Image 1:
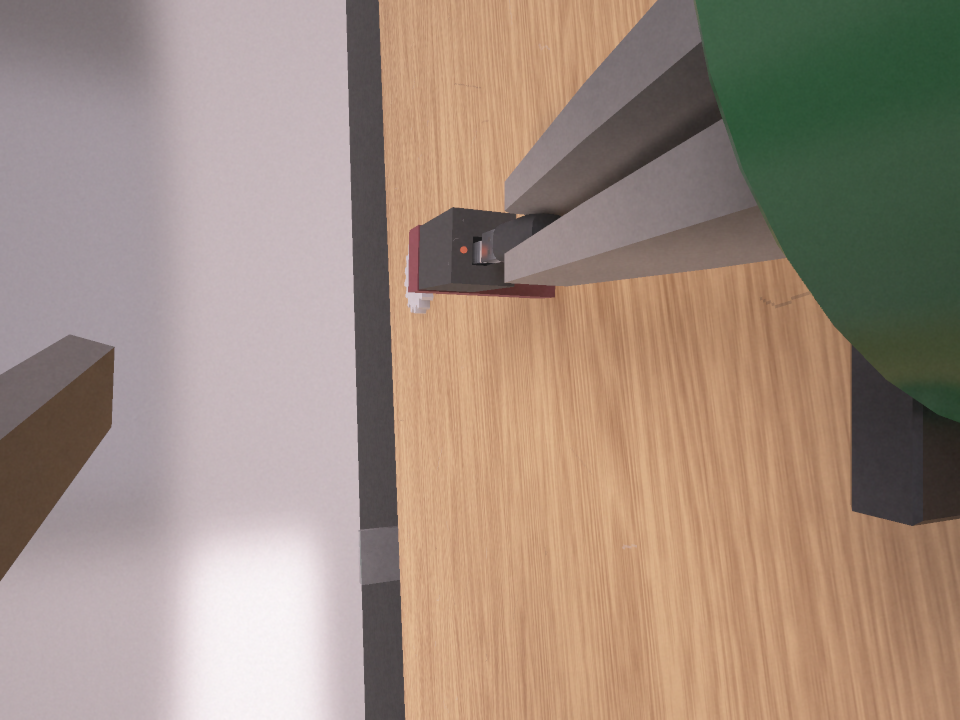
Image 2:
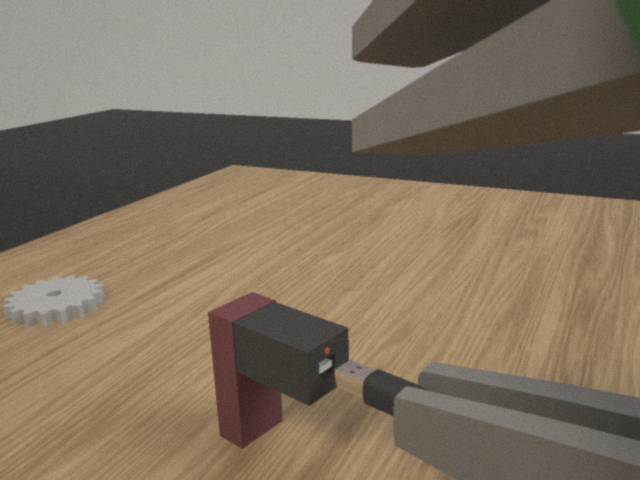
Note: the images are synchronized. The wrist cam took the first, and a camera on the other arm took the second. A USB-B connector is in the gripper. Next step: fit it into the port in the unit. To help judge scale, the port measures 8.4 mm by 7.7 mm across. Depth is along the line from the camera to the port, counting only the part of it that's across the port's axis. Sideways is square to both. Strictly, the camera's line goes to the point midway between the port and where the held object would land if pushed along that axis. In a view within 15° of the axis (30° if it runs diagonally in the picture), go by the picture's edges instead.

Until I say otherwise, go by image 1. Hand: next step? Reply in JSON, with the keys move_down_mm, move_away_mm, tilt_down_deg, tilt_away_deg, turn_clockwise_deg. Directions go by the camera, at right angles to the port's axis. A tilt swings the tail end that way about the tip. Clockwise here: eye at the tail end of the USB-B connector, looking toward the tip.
{"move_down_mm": 0.0, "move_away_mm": 0.0, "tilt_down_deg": 0, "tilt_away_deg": 0, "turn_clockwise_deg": 0}
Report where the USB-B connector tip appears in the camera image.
(493, 249)
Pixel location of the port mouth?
(484, 251)
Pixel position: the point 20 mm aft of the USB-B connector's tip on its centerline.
(523, 240)
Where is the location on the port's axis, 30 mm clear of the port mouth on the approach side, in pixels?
(530, 237)
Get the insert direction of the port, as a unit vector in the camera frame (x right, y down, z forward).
[-0.36, -0.08, 0.93]
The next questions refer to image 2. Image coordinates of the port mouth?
(327, 367)
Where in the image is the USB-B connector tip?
(342, 373)
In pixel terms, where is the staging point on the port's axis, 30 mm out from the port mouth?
(401, 398)
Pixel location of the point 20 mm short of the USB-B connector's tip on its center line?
(391, 394)
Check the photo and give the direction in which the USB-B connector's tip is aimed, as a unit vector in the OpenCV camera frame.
[-0.76, -0.20, 0.62]
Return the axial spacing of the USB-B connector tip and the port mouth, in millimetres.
6 mm
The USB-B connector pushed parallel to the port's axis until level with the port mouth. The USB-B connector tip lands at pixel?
(327, 367)
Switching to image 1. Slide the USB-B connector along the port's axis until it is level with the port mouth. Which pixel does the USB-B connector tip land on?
(484, 251)
